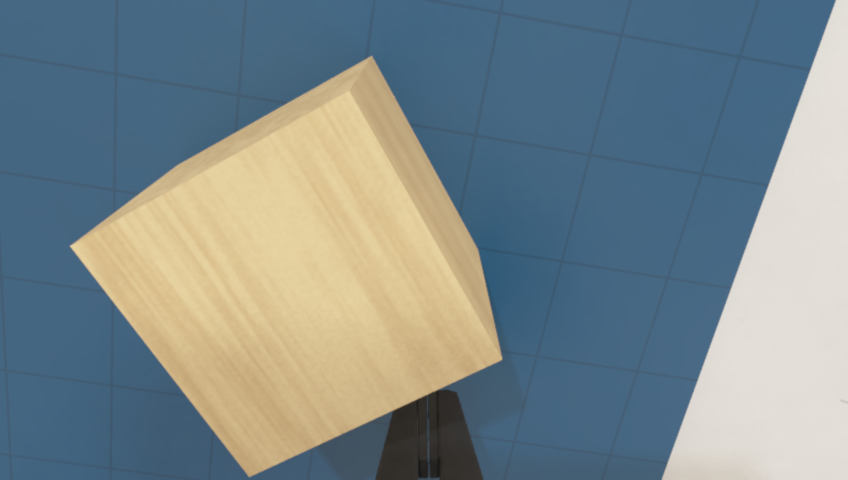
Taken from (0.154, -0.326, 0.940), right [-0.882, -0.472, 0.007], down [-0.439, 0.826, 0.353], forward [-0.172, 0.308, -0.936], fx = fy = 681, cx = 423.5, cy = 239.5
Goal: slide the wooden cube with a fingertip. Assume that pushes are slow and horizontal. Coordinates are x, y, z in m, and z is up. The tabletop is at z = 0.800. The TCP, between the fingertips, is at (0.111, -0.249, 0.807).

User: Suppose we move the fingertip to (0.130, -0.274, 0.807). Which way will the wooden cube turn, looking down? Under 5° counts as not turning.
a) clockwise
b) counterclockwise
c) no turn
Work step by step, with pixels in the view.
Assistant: The push goes from (427, 398) to (403, 270).
In the view, it goes mostly up.
The center of mass is at (315, 248). Projected to the push's height, it's at (327, 219).
The push's line passes right of the center of mass.
Pushing up, right of the center of mass, turns it counterclockwise.
Answer: b
